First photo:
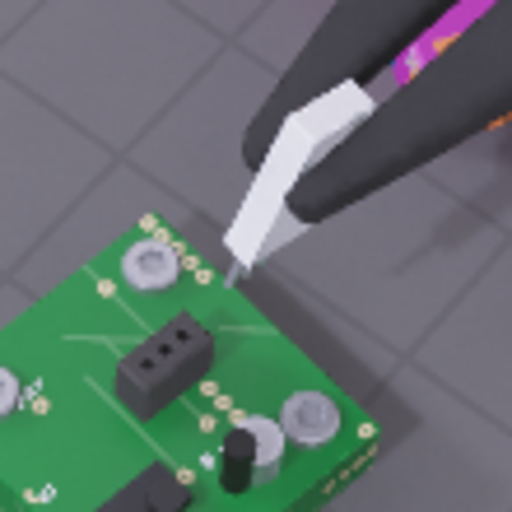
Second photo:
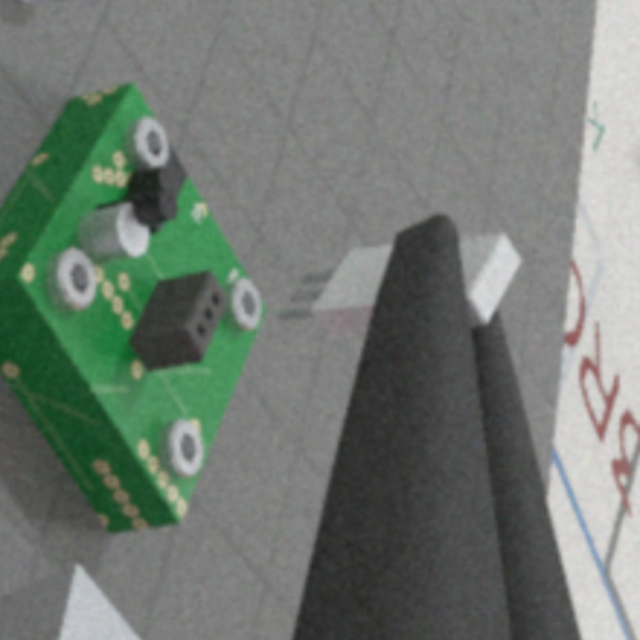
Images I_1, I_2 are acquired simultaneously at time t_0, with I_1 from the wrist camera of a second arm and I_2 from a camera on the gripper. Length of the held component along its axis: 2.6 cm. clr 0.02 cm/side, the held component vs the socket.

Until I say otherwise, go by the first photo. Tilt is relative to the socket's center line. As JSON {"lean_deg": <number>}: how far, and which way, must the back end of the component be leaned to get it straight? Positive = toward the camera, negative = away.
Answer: {"lean_deg": 7}
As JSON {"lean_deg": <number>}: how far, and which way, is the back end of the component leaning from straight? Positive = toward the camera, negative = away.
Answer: {"lean_deg": -7}
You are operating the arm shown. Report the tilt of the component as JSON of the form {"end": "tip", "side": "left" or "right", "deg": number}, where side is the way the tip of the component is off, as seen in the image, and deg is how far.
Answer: {"end": "tip", "side": "left", "deg": 14}
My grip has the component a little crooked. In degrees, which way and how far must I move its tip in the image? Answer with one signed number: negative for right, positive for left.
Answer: -14°
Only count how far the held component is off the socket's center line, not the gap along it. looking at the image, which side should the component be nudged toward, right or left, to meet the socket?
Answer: left
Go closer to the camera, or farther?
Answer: Closer.
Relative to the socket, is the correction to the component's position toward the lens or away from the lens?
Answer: Toward the lens
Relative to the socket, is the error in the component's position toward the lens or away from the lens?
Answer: Away from the lens
